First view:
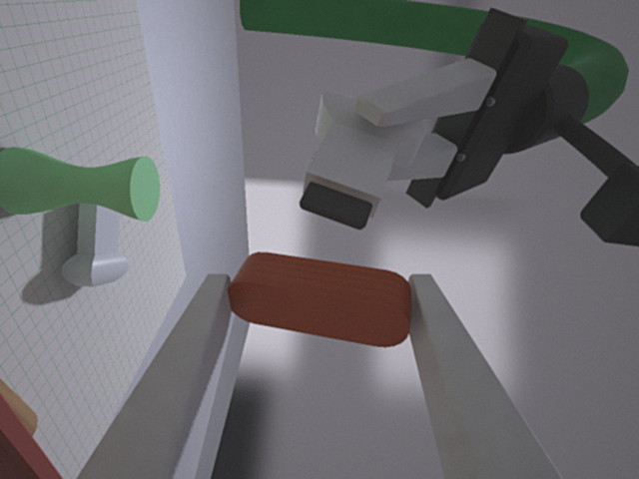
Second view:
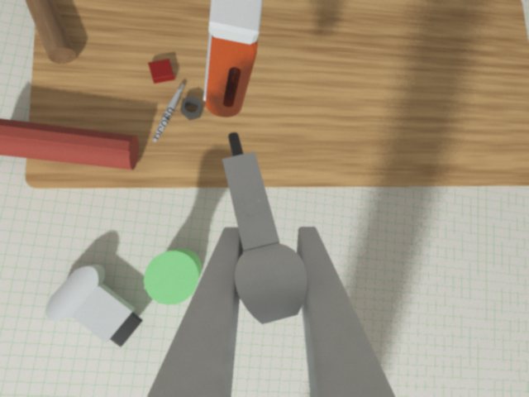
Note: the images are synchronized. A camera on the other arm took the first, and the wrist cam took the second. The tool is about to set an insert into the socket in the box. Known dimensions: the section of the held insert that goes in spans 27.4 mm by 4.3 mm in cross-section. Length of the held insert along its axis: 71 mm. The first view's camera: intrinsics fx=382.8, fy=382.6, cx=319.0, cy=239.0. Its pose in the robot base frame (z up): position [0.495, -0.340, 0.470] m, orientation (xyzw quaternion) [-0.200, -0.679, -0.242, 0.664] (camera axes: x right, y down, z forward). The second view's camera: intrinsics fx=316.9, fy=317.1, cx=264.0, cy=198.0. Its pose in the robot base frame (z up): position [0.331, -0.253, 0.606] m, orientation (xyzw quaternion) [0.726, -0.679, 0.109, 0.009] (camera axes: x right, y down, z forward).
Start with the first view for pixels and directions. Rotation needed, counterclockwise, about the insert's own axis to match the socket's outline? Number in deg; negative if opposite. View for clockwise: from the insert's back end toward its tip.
-13
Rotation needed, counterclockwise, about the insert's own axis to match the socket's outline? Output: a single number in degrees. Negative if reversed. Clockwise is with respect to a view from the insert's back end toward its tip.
-13
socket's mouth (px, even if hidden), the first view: (316, 273)
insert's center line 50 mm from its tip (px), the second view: (264, 262)
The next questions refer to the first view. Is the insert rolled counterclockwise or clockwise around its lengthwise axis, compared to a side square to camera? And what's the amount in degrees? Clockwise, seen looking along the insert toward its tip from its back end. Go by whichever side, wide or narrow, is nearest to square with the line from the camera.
clockwise, 5°
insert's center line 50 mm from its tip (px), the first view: (364, 140)
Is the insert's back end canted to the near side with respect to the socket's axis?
yes
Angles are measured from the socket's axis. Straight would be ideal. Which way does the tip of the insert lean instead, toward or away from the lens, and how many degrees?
Away from the lens, 16°
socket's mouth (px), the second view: (231, 88)
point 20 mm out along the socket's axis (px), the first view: (329, 238)
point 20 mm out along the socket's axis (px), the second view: (228, 127)
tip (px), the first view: (331, 216)
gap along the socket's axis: 29.6 mm
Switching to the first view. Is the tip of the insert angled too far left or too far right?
Too far left
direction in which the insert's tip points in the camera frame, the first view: [-0.32, 0.74, -0.60]
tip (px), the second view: (235, 149)
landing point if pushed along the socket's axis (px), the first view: (312, 264)
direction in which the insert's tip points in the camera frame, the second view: [-0.25, -0.90, 0.36]
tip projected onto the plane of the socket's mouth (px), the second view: (238, 92)
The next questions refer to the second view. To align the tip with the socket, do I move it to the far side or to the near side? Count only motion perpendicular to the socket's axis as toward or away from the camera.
near side
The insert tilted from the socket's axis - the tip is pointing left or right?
left
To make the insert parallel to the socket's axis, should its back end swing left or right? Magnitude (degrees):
left, 15°
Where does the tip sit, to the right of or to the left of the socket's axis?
right
